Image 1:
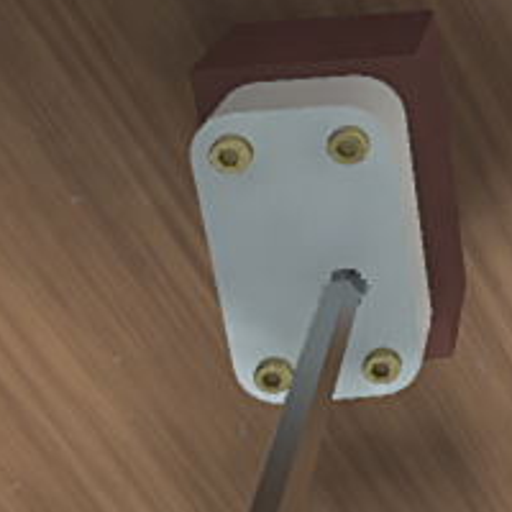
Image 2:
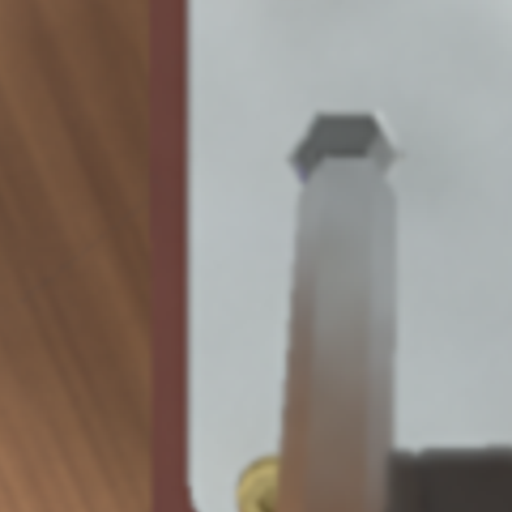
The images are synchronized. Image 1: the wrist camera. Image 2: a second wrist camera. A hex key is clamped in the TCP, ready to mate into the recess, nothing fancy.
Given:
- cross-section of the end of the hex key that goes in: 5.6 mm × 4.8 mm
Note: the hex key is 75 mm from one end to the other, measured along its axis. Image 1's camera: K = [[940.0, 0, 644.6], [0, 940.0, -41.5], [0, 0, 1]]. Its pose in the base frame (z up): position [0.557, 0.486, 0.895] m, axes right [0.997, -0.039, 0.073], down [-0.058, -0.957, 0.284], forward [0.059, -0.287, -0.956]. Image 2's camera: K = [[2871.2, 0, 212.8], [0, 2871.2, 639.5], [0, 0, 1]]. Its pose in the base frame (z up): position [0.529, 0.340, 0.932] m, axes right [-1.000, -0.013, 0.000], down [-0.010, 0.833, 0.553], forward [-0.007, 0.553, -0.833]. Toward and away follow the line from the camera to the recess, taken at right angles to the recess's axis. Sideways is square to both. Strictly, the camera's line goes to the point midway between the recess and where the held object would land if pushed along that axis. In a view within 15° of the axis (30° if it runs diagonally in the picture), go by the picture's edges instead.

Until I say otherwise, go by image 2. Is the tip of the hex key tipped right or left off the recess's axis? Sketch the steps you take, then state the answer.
Tip at [347, 193]
30 mm back along its center line: [336, 476]
If it were straight, that would be at [372, 461]
The difference has a component of 37.8 px left
At about 21.02 px/mm, that's 37.8 / 21.02 = 1.8 mm
Its tail end leans asin(1.8 / 30) = 3° that way, so its tip points right
Answer: Right
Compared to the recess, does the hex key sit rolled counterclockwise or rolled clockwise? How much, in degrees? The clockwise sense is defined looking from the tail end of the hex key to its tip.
0°
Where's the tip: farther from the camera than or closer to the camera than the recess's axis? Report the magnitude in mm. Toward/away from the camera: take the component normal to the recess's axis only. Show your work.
Image 2: tip at [347, 193], recess at [346, 158]
Image 1: tip at [340, 295], recess at [346, 287]
Let g be the gap along the axis, d the offset away from image 2's camera, and s the offset to the right in image 2
s ≈ -0.1 mm
In image 2 it looks 2.0 mm out along the axis: 0.41 g + 0.91 d = 2.0
In image 1 it looks 1.1 mm out along the axis: 0.61 g - 0.68 d + 0.42 s = 1.1
Solving: g = 2.9 mm, d = 0.9 mm
Answer: 0.9 mm farther
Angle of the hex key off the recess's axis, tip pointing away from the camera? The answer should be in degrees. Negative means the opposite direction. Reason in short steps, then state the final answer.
If it were straight, the hex key would be seen about 25° from end-on
It's seen about 26° from end-on
Its tail end leans 26 - 25 = 1° farther from the camera, so its tip points closer to the camera
Answer: -1
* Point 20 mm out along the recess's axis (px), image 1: [307, 392]
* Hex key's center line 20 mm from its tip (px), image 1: [308, 398]
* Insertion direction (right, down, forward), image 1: [-0.07, -0.28, 0.96]
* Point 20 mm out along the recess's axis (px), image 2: [361, 320]
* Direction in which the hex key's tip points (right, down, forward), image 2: [0.06, -0.58, 0.82]
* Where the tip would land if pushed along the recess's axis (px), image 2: [345, 172]
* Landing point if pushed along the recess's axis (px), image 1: [345, 282]
